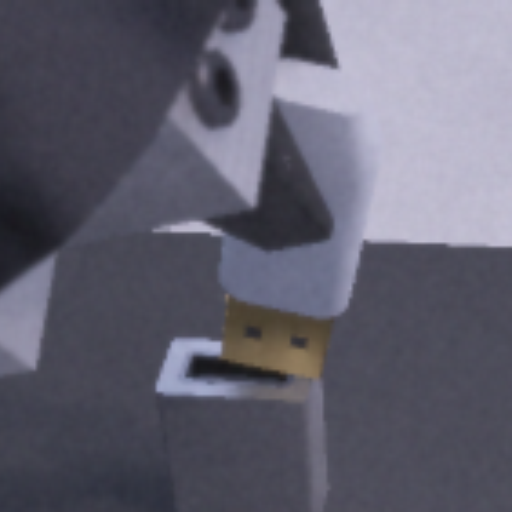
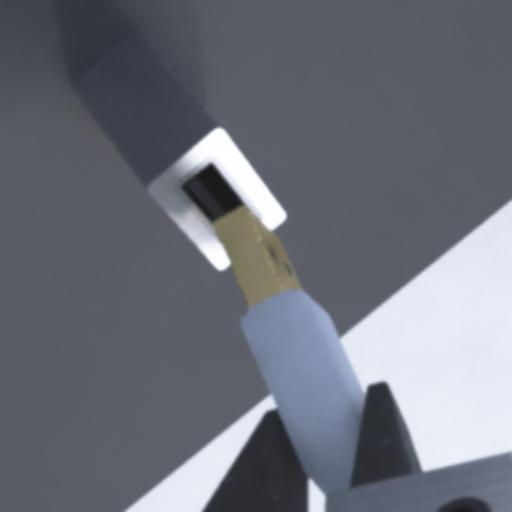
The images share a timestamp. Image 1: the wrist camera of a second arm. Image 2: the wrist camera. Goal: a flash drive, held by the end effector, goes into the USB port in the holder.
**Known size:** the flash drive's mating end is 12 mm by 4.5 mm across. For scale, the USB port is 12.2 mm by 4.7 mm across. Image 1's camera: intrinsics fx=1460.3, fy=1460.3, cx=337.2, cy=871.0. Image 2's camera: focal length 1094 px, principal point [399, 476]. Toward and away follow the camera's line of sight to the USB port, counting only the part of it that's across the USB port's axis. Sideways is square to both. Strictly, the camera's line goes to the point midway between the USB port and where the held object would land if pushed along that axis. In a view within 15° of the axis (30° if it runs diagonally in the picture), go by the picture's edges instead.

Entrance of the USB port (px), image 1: [238, 369]
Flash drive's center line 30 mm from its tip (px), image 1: [307, 151]

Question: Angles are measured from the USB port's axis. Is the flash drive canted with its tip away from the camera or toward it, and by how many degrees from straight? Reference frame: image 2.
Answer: Tip toward the camera, 14°

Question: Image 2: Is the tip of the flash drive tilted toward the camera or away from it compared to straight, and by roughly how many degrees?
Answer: Toward the camera, 14°
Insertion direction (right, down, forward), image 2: [-0.54, -0.71, 0.46]
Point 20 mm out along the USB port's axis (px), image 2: [306, 312]
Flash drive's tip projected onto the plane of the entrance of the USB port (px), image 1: [274, 369]
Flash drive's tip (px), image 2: [246, 230]
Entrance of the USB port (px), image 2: [220, 203]
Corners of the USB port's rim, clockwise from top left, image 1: [192, 354], [292, 360], [285, 384], [184, 378]
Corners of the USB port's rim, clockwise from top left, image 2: [179, 186], [211, 160], [258, 219], [228, 243]
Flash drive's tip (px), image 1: [273, 355]
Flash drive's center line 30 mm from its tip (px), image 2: [345, 451]

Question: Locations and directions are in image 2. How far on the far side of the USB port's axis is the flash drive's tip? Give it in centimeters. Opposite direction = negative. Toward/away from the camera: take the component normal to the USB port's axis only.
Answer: 0.43

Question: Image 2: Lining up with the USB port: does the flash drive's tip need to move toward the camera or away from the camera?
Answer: Toward

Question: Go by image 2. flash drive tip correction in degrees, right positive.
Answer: -13

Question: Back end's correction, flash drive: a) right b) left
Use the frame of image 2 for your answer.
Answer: a

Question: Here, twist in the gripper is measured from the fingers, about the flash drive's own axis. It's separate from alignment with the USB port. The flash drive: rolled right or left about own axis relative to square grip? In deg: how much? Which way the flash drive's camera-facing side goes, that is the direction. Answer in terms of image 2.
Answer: Right, 2 degrees
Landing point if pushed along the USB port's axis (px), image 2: [239, 221]
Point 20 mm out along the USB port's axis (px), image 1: [220, 208]

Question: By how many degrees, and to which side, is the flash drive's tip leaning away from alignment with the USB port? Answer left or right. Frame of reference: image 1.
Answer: 10 degrees, left

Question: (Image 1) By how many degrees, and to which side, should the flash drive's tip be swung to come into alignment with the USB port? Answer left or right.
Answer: 10 degrees, right
